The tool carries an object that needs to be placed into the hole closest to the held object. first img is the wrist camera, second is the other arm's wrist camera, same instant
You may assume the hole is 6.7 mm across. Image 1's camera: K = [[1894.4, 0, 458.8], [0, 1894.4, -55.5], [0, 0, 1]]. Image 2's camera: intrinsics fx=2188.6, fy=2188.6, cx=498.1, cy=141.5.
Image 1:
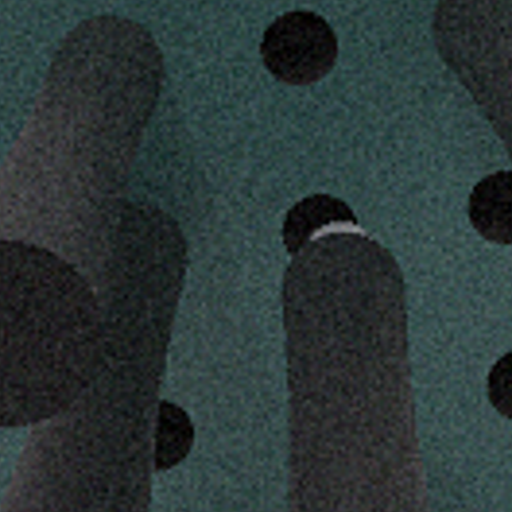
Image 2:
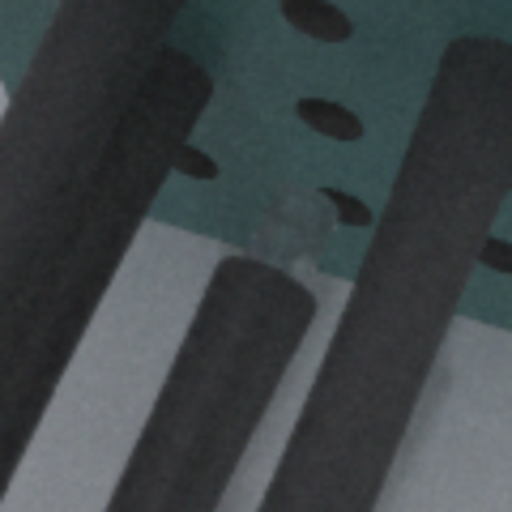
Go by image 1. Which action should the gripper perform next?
Move the object 1 mm left. Then guide it straight in.
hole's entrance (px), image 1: (320, 231)
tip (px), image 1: (340, 257)
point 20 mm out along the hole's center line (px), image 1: (329, 302)
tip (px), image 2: (308, 201)
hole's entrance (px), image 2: (329, 119)
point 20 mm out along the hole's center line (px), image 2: (244, 306)
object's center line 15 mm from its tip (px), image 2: (239, 344)
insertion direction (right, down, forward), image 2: [0.33, -0.81, 0.49]
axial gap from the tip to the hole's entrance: 9 mm
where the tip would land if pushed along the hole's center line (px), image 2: (343, 123)
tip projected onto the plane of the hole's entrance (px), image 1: (336, 229)
